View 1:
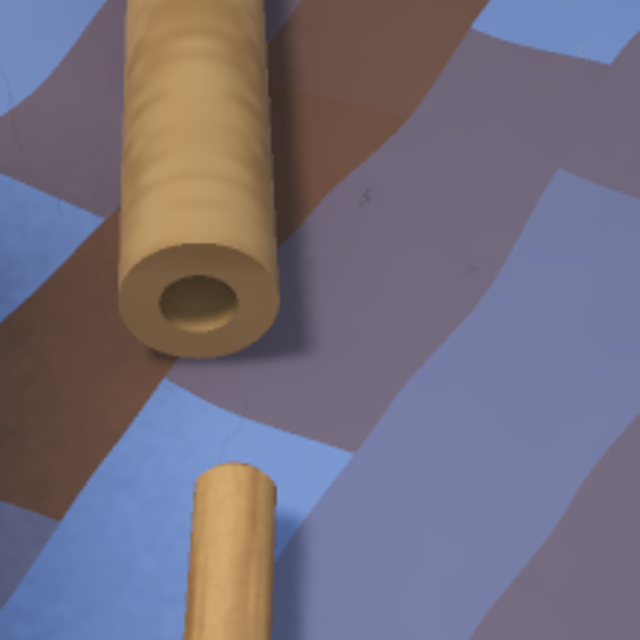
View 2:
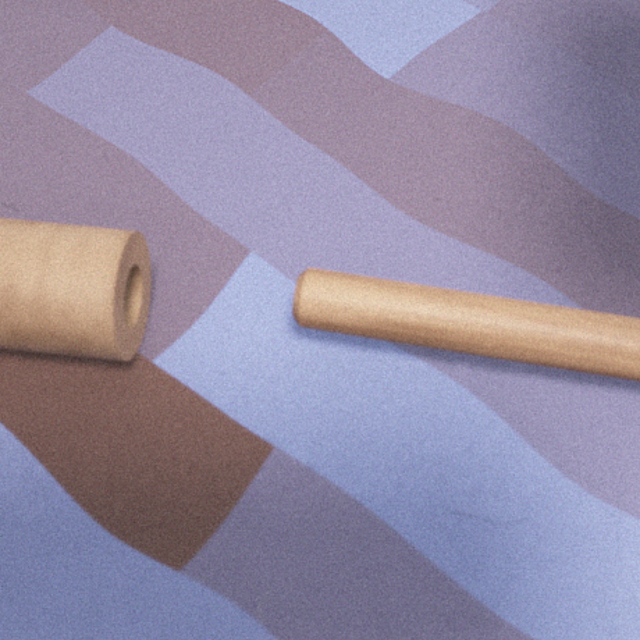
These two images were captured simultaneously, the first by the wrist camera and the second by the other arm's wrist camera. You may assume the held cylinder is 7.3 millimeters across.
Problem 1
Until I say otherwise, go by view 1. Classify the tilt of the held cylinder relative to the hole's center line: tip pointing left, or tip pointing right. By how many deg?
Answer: 3.9° right

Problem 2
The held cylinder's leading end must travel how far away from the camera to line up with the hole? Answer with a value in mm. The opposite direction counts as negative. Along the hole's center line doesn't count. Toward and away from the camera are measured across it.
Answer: -1.1

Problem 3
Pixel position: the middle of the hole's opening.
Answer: (198, 304)

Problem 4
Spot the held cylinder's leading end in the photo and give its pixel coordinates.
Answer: (235, 479)

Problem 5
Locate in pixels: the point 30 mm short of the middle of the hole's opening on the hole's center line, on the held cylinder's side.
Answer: (201, 583)

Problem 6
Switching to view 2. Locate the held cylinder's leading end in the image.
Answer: (296, 295)

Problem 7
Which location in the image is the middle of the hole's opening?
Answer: (133, 296)

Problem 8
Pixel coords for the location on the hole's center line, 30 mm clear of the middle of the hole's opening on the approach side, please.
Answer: (386, 321)

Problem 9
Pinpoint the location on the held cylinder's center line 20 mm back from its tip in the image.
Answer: (462, 322)

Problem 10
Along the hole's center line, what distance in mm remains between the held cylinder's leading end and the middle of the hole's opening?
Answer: 19.0 mm

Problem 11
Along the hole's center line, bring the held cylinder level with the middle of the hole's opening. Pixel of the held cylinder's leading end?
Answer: (140, 280)

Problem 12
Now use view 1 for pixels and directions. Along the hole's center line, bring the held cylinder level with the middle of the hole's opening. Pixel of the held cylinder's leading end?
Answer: (231, 312)
